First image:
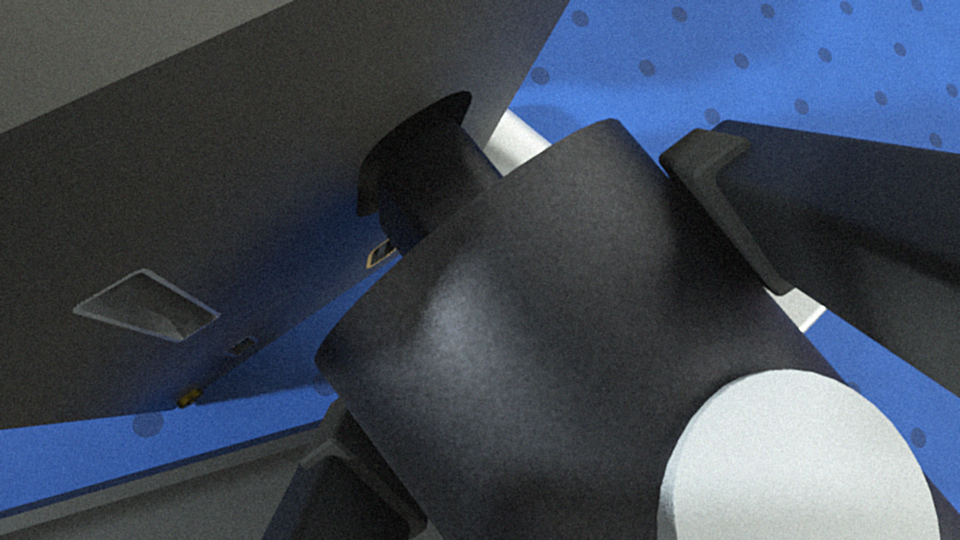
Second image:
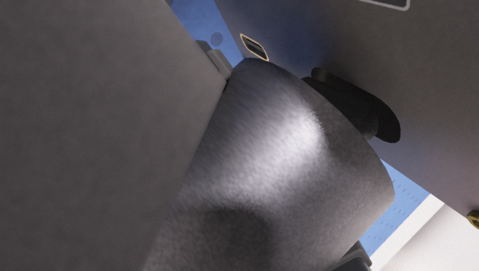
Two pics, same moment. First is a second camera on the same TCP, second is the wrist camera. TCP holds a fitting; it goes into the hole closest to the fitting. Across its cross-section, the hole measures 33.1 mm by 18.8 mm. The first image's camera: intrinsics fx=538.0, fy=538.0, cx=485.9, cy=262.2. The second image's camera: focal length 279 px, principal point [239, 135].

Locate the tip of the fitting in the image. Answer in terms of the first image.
[415, 179]
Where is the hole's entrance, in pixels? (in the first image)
[409, 161]
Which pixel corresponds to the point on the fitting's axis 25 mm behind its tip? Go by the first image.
[515, 305]
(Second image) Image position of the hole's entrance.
[350, 103]
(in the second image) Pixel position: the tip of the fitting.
[337, 102]
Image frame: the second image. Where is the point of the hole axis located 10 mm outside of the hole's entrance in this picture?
[324, 124]
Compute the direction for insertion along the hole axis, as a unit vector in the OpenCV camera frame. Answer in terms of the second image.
[0.77, -0.63, 0.06]
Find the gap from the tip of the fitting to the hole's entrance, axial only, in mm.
1.8
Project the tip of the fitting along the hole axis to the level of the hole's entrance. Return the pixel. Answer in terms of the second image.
[341, 98]
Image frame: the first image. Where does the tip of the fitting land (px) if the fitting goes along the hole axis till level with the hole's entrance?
[408, 170]
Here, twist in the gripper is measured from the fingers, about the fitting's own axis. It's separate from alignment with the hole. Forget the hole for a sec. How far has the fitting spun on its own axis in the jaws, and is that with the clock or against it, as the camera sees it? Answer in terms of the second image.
30 degrees with the clock
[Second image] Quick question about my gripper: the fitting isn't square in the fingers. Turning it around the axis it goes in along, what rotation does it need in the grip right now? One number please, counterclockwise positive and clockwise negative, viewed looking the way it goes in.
30°
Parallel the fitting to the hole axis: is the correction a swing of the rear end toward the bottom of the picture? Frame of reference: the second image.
No
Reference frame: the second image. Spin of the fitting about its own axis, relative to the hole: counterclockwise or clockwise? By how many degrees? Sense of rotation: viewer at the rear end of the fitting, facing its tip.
2° counterclockwise
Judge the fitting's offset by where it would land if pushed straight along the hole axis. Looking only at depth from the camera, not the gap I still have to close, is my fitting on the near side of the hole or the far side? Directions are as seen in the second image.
It's on the far side.
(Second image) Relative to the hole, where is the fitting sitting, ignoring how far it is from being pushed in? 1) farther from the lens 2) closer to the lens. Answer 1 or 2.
1
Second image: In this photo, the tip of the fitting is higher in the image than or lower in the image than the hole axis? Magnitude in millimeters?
2.7 mm higher
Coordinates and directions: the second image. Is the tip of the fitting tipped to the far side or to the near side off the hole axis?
Far side
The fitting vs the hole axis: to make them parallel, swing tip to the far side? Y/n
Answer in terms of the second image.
No
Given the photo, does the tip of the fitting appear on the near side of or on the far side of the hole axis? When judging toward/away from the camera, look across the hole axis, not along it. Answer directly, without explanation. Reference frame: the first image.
Far side
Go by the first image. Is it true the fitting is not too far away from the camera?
No
